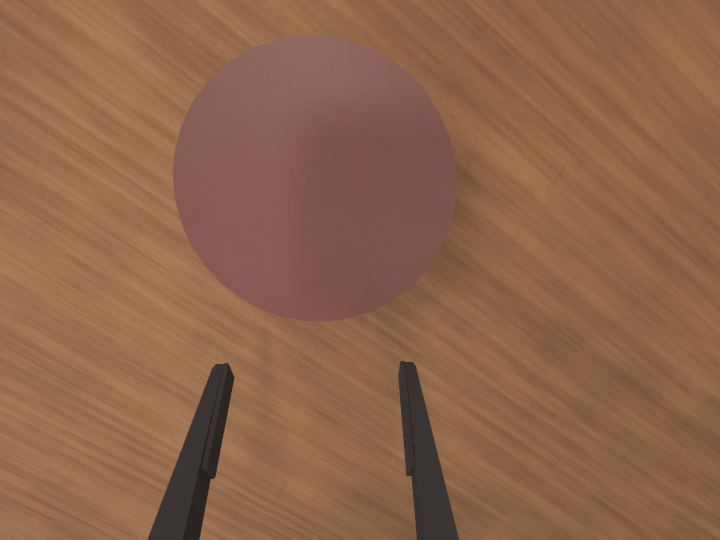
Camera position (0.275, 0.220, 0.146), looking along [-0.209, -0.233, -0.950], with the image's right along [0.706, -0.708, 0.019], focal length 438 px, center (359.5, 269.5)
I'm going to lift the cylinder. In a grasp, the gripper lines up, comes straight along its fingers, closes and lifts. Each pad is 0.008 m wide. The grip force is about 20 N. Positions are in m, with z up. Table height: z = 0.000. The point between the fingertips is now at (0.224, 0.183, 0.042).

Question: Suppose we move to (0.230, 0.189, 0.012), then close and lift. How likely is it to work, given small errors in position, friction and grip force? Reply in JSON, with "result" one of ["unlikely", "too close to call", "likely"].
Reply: {"result": "unlikely"}

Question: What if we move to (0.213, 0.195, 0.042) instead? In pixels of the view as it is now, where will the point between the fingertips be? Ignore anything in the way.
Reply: (256, 364)

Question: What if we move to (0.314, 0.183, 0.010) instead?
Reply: (532, 120)

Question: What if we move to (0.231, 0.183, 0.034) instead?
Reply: (334, 337)

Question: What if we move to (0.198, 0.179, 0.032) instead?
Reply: (268, 412)

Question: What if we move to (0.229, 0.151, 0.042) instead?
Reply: (411, 426)

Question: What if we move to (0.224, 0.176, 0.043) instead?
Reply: (335, 386)

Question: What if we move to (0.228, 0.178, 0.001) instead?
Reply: (343, 310)
